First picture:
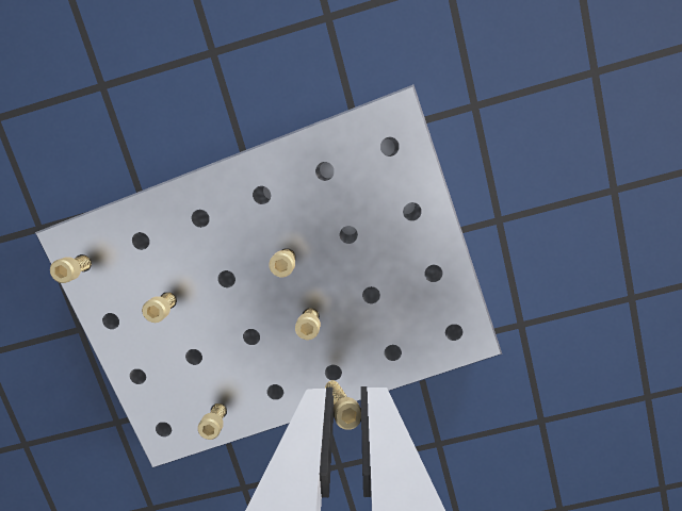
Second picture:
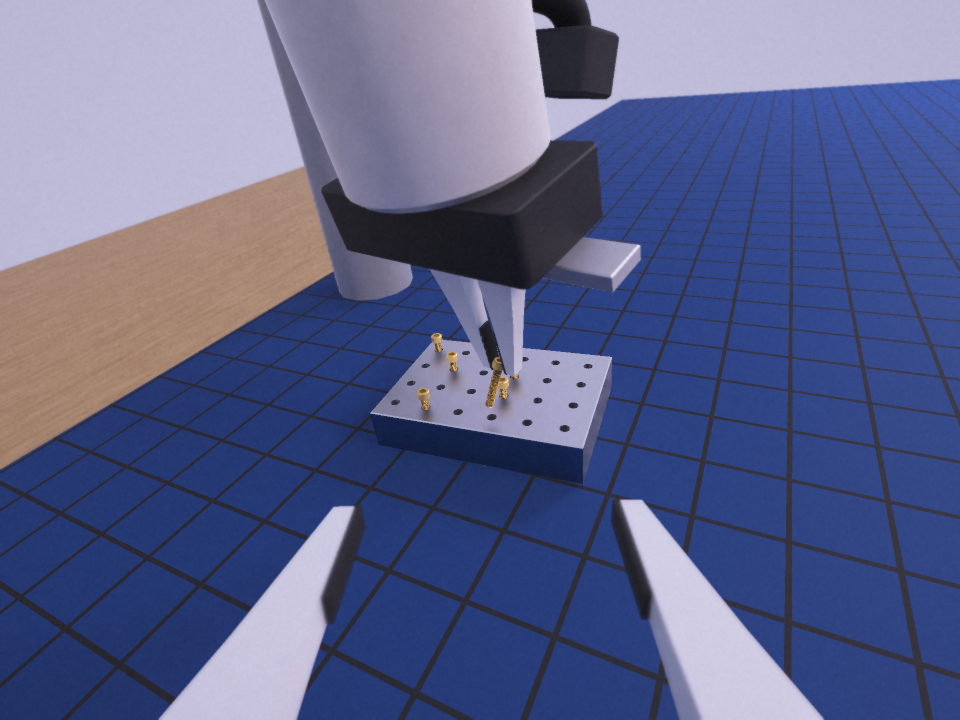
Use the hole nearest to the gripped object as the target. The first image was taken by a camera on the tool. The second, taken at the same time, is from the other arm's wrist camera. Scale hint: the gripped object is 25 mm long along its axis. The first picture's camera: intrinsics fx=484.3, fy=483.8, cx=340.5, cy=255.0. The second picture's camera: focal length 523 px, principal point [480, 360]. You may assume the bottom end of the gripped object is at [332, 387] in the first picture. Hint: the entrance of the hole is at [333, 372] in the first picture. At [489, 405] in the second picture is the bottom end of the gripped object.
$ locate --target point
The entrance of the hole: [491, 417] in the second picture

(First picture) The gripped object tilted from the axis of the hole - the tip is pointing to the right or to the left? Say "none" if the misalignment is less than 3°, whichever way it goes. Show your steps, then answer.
Tip at [332, 387]
20 mm back along its center line: [345, 409]
If it were straight, that would be at [327, 429]
The difference has a component of 15.3 px to the right
At about 4.44 px/mm, that's 15.3 / 4.44 = 3.4 mm
Its back end leans asin(3.4 / 20) = 10° that way, so its tip points to the left
Answer: Left
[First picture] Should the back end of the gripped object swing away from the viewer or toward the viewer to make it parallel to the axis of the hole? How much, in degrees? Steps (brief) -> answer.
Tip at [332, 387]
20 mm back along its center line: [345, 409]
If it were straight, that would be at [327, 429]
The difference has a component of 19.4 px toward the viewer
At about 4.04 px/mm, that's 19.4 / 4.04 = 4.8 mm
Its back end leans asin(4.8 / 20) = 14° that way, so its tip points away from the viewer
Answer: 14° away
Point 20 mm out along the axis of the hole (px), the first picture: [329, 409]
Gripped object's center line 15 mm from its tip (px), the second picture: [495, 378]
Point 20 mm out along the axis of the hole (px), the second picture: [487, 382]
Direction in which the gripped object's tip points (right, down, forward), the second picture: [-0.19, 0.85, 0.49]
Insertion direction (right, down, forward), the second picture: [0.11, 0.85, 0.52]
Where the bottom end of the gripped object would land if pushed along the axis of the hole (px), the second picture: [490, 418]
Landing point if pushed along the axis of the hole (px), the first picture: [333, 375]
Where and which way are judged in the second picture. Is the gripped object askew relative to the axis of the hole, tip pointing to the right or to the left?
Left
